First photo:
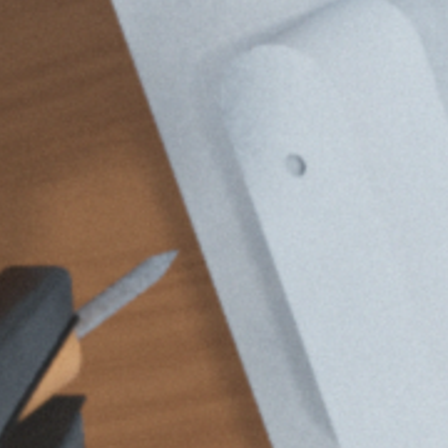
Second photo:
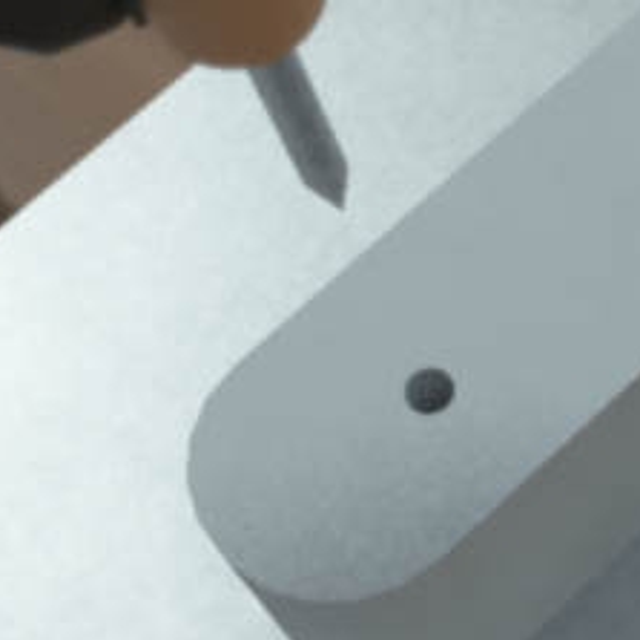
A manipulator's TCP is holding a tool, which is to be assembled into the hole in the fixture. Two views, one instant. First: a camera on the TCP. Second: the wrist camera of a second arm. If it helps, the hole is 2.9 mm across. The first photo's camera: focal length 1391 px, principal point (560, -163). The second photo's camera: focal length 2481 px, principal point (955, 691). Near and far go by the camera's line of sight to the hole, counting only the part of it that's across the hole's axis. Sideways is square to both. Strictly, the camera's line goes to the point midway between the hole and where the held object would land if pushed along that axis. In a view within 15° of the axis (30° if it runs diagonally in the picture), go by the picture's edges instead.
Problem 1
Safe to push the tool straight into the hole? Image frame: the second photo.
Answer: Yes. It's lined up and straight, so push it straight in.
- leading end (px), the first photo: (176, 251)
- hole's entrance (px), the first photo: (295, 165)
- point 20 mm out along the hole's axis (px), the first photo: (190, 242)
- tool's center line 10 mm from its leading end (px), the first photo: (111, 299)
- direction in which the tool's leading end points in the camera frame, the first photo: [0.39, -0.20, 0.90]
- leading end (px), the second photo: (340, 206)
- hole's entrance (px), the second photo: (429, 391)
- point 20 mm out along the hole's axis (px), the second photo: (349, 226)
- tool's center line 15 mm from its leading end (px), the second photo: (261, 39)
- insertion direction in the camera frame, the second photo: [0.00, 0.30, 0.96]
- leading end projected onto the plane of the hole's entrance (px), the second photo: (430, 392)
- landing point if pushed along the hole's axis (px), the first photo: (294, 165)
